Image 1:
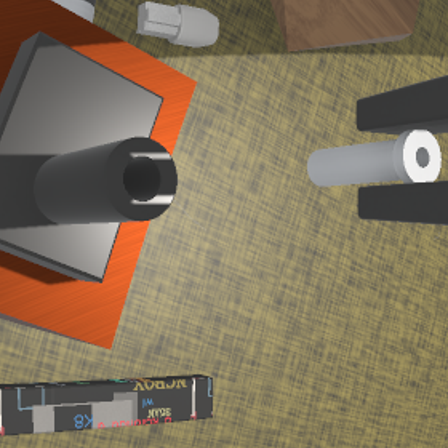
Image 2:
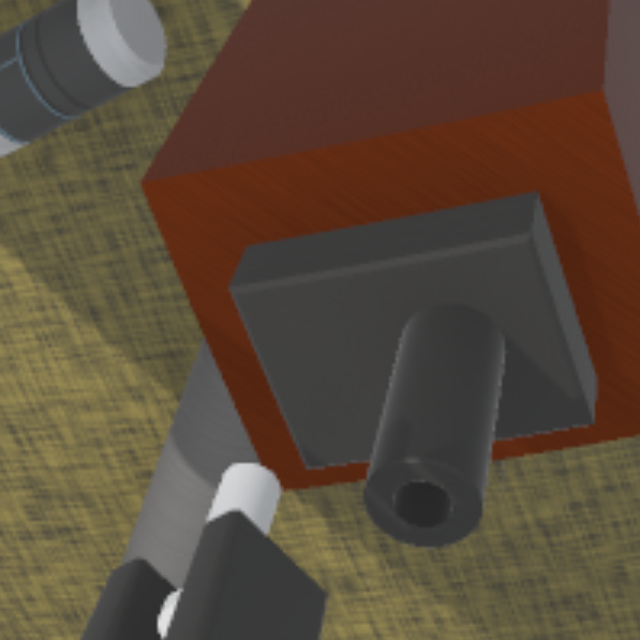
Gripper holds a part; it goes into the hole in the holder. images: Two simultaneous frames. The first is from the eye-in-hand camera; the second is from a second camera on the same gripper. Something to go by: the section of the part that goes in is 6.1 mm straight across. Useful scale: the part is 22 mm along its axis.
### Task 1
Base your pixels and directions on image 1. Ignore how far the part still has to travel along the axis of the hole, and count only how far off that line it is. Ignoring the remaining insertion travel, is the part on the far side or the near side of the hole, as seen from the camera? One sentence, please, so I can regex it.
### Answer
It is on the far side.
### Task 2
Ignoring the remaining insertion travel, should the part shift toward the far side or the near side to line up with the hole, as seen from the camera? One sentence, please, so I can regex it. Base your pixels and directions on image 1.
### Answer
It should shift toward the near side.
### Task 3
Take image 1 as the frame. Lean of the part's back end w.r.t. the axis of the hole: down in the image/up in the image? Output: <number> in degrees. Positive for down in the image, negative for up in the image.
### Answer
0
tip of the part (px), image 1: (321, 168)
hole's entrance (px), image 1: (142, 178)
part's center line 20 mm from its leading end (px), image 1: (411, 158)
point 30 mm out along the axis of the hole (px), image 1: (246, 164)
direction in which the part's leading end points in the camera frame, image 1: [-0.70, 0.01, 0.71]
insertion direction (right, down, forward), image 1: [-0.70, 0.01, 0.71]
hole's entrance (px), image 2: (422, 505)
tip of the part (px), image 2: (251, 485)
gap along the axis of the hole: 19.3 mm
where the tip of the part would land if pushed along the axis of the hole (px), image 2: (288, 378)
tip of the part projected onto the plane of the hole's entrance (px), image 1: (252, 175)
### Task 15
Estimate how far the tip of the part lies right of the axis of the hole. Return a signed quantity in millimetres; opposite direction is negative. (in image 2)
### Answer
-18.5
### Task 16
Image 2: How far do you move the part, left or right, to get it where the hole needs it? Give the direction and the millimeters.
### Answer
18.5 mm right
